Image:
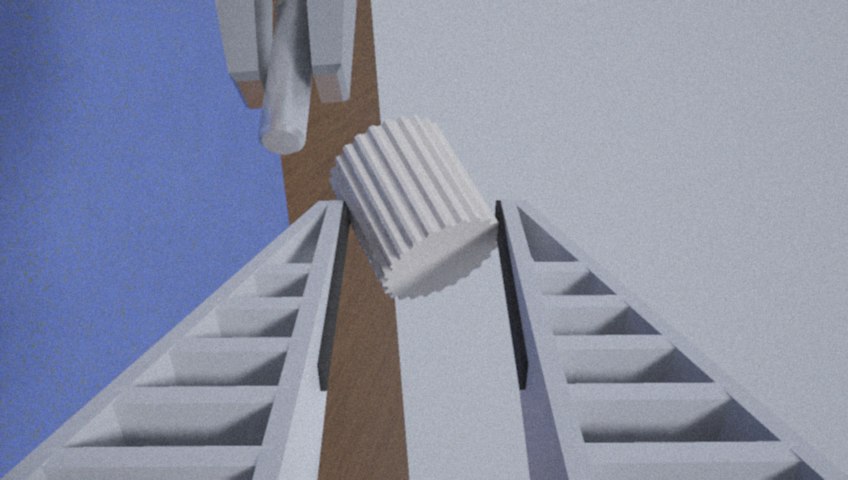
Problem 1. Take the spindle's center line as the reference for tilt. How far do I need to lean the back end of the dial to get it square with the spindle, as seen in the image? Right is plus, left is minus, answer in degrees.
-25°
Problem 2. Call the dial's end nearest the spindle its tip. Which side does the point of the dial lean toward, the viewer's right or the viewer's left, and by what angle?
The viewer's left, 25°
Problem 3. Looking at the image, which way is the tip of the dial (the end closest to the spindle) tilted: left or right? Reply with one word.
left
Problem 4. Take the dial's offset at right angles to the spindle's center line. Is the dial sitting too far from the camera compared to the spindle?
No
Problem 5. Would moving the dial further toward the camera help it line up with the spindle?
No
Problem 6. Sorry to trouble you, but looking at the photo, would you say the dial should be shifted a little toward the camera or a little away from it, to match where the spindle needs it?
away
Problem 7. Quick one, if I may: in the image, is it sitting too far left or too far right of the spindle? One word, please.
right
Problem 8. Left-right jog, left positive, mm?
16 mm
